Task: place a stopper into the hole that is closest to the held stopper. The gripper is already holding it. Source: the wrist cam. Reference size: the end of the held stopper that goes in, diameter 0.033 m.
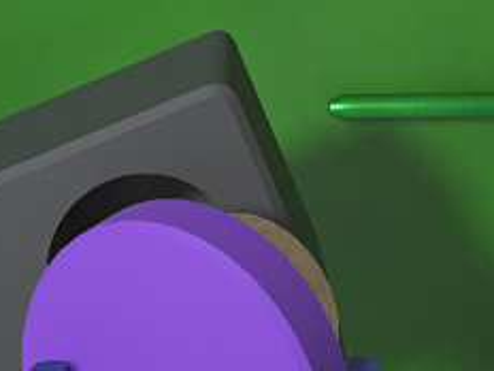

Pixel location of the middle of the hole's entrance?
(145, 271)
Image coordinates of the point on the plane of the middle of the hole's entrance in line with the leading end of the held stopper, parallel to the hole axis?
(247, 274)
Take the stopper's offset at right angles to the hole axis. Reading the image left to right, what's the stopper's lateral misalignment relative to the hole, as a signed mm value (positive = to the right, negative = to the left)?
+17.5 mm
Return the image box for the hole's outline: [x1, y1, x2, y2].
[46, 173, 244, 369]
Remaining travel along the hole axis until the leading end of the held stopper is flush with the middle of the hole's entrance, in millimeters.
10.3 mm
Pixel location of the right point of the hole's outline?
(244, 277)
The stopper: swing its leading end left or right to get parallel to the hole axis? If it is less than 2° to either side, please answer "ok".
Left
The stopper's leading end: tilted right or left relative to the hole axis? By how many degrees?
Right, 27°
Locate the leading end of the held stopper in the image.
(249, 308)
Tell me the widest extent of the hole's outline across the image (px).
198 px
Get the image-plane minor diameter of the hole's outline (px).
195 px
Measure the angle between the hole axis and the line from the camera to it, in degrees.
28°
